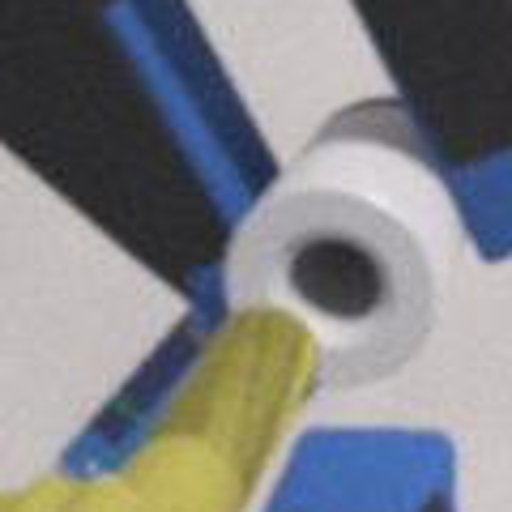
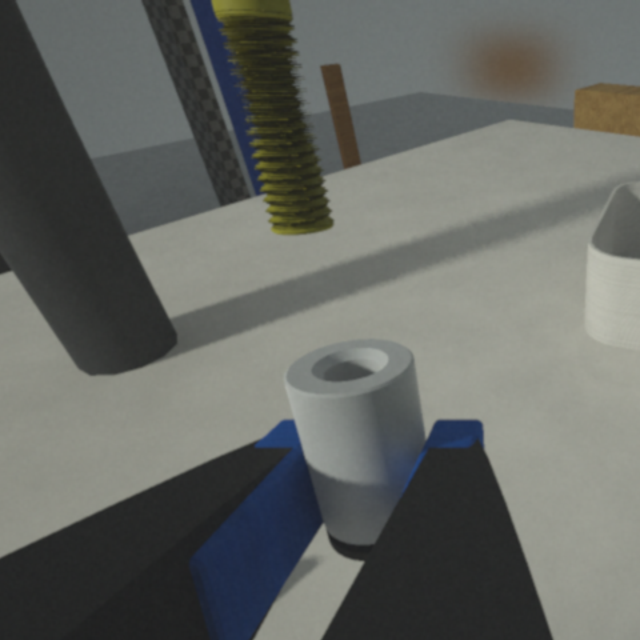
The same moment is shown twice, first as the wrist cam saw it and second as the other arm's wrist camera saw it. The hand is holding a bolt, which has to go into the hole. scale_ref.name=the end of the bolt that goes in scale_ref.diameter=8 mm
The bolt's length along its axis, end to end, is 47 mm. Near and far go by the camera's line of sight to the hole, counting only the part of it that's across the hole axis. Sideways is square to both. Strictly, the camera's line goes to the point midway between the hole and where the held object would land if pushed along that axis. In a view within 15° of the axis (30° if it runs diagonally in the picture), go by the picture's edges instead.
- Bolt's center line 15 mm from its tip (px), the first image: (217, 434)
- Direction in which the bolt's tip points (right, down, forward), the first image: [0.00, -0.33, 0.94]
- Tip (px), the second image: (303, 228)
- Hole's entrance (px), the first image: (330, 288)
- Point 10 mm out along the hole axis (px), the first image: (306, 330)
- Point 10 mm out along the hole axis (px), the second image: (337, 303)
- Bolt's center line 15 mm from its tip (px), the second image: (274, 101)
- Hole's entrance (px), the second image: (350, 363)
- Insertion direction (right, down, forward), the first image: [0.00, -0.33, 0.94]
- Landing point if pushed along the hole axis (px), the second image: (336, 372)
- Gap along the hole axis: 0.0216 m
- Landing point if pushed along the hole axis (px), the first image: (328, 255)

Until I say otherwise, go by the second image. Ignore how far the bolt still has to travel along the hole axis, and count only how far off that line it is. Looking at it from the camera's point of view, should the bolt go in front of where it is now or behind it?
behind

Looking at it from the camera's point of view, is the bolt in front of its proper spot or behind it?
front
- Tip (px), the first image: (270, 349)

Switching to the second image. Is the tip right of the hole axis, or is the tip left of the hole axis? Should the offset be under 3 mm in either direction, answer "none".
none

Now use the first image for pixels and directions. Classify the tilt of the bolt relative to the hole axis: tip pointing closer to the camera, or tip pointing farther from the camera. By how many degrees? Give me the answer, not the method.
0°
